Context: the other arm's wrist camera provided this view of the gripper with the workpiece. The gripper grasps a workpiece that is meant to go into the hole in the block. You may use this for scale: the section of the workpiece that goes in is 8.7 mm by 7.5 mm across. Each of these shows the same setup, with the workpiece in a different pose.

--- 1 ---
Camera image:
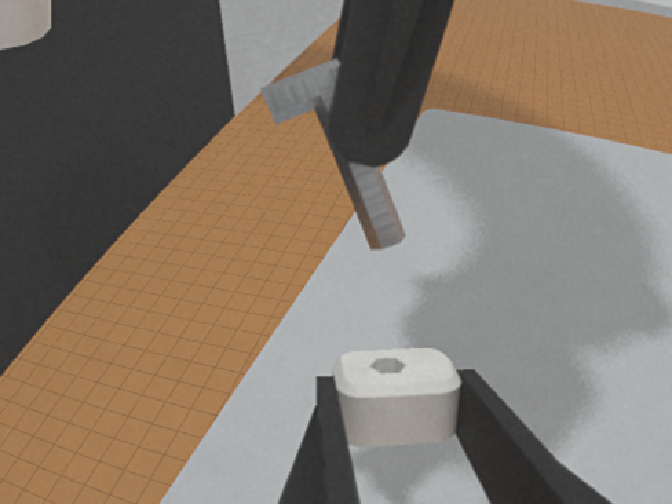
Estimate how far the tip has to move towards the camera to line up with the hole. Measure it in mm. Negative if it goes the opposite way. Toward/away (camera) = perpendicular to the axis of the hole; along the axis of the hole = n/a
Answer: -1.3
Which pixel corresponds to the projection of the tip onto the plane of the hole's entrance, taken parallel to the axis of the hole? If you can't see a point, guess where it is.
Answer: x=385, y=367
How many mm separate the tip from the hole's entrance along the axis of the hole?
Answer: 31.1 mm

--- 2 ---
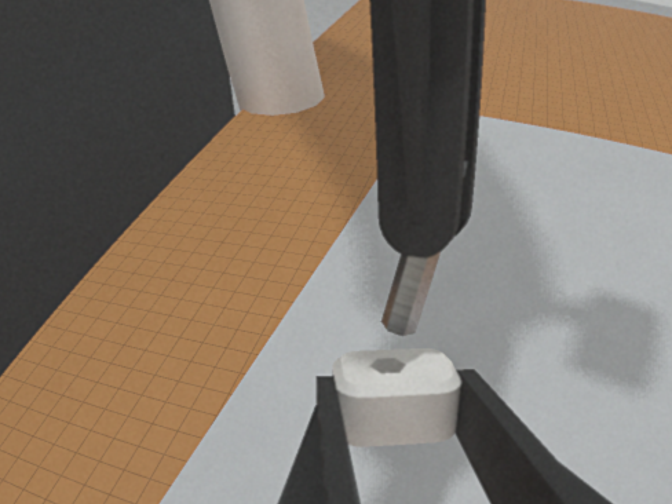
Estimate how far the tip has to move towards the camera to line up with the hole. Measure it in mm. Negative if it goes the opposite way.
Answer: +0.3
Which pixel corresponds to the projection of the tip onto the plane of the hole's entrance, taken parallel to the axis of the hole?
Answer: x=395, y=365
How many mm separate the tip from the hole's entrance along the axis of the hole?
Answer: 9.6 mm

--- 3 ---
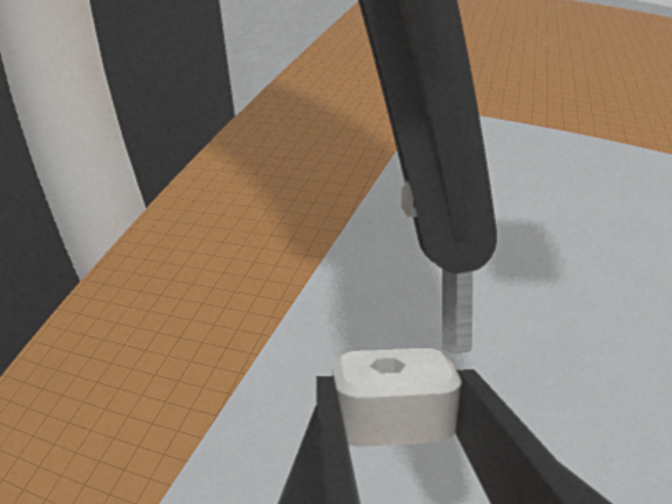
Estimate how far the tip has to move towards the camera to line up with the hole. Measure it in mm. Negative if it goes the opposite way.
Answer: +8.6
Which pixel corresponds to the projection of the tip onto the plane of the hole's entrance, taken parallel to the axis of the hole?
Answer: x=456, y=353
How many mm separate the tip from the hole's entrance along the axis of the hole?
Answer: 1.2 mm

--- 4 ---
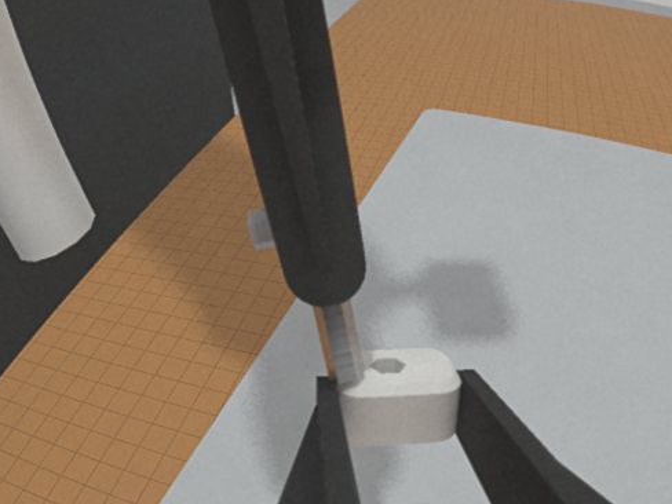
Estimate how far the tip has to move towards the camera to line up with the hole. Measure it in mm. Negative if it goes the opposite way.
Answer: -7.5
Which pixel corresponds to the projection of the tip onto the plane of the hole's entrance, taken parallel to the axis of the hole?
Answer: x=347, y=379
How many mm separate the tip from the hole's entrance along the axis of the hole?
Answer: 0.9 mm
